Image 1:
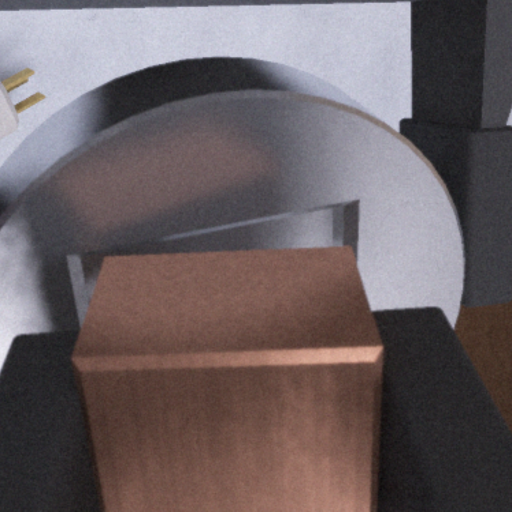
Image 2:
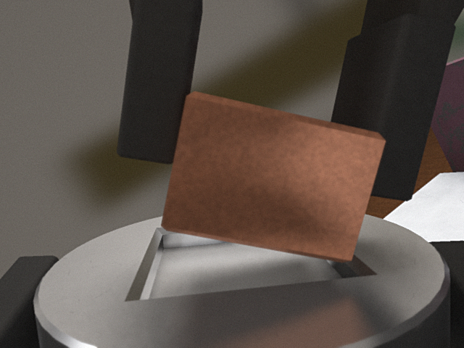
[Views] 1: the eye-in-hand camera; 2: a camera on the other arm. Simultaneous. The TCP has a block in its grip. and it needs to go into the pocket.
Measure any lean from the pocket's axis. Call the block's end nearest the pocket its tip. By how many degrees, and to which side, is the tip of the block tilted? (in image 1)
14.9° to the right

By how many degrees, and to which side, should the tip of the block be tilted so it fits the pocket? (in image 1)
14.9° to the left

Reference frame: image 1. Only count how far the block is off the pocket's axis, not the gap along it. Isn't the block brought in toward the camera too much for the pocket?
Yes

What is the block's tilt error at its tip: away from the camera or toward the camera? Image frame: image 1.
The tip is off by 7.5° away from the camera.

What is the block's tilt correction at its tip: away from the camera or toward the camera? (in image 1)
The tip needs 7.5° toward the camera.

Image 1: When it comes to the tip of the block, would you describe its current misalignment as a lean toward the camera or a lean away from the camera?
Away
